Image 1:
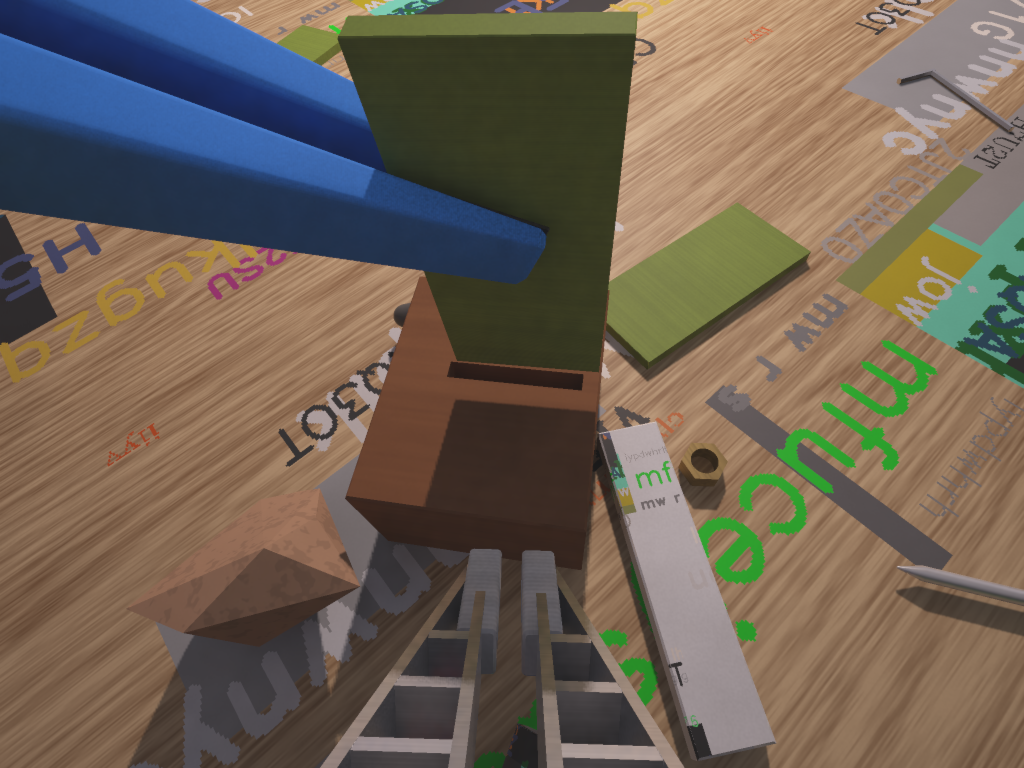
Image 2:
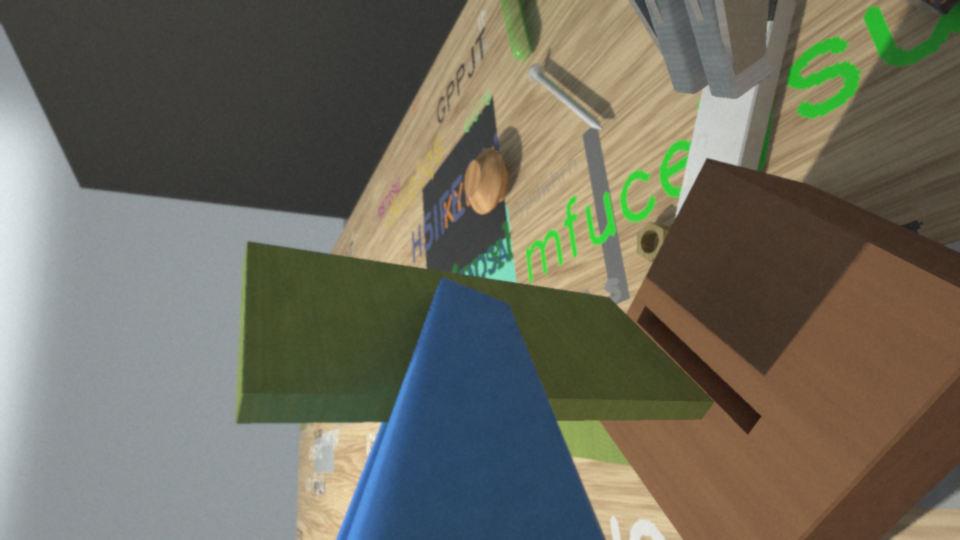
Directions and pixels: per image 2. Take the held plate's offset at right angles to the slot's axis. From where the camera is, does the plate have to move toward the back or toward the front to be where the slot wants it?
front
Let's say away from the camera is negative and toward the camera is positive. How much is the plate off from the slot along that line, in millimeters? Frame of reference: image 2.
-3.5 mm
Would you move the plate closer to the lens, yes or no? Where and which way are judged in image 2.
Yes
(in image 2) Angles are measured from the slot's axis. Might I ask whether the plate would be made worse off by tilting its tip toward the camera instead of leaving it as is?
No
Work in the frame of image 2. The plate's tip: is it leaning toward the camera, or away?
away
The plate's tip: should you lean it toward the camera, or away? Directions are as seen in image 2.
toward
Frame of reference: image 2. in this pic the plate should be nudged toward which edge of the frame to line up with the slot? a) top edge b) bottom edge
b
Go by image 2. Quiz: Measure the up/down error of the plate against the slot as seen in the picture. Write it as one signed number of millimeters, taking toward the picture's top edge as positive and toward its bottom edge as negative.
+2.9 mm
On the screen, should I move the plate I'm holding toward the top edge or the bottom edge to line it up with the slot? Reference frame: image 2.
bottom
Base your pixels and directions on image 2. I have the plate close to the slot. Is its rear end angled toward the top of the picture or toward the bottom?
Top
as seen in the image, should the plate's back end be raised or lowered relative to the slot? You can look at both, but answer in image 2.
it should be lowered.
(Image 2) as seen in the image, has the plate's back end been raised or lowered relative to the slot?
it's been raised.
